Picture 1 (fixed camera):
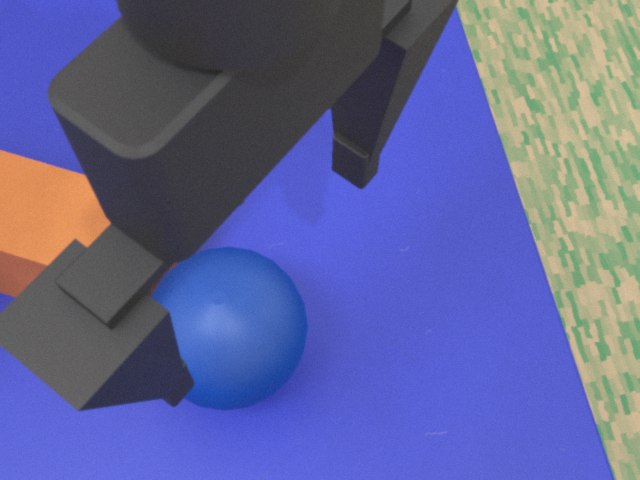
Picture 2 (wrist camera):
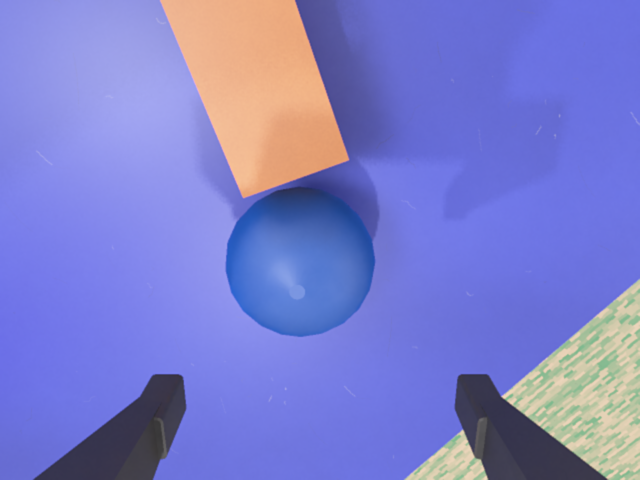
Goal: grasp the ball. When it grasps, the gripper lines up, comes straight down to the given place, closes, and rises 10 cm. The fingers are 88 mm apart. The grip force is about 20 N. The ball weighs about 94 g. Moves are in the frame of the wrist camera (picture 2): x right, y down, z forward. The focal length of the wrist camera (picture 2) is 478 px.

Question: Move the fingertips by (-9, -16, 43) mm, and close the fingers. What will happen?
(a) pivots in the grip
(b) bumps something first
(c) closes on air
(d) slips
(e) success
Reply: d

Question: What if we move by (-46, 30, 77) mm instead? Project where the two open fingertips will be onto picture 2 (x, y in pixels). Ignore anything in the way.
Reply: (136, 404) and (316, 404)

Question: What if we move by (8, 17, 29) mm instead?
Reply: (226, 410) and (453, 410)

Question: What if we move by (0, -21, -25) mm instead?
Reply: (159, 345) and (481, 345)

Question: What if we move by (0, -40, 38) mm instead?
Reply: (211, 262) and (429, 262)

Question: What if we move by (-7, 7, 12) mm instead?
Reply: (176, 401) and (426, 401)

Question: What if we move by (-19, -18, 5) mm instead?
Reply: (133, 335) and (394, 335)

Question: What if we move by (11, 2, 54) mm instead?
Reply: (244, 357) and (444, 357)
